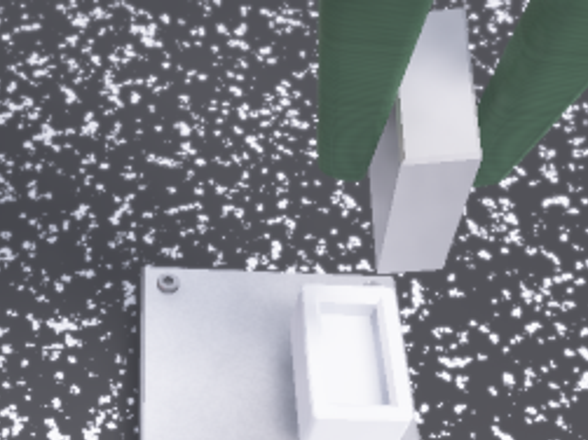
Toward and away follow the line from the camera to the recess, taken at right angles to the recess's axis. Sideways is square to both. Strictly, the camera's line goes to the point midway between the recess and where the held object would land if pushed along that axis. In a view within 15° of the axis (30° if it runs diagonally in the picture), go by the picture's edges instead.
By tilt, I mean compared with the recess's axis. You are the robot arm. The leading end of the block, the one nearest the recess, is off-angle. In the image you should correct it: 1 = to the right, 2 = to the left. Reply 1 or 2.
2
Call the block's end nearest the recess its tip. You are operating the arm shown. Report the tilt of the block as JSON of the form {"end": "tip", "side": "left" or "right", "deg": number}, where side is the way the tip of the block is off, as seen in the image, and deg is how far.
{"end": "tip", "side": "right", "deg": 5}
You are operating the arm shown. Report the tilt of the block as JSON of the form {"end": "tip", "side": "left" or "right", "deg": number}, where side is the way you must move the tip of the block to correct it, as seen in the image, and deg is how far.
{"end": "tip", "side": "left", "deg": 5}
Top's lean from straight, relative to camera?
16° toward the camera.
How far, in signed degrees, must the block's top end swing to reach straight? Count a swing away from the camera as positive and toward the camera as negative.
+16°
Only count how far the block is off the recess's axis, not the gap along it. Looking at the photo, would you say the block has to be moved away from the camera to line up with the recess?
No
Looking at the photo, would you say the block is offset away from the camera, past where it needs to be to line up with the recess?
Yes
